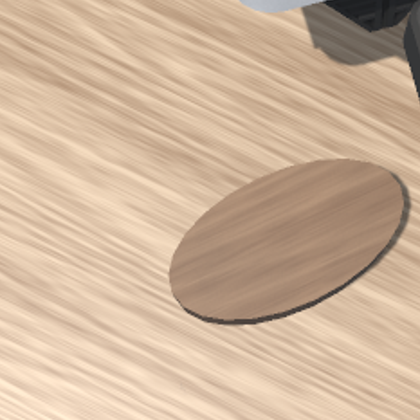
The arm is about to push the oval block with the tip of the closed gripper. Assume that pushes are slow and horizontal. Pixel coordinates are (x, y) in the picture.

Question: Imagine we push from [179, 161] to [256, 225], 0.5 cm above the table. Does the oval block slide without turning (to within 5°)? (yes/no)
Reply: yes
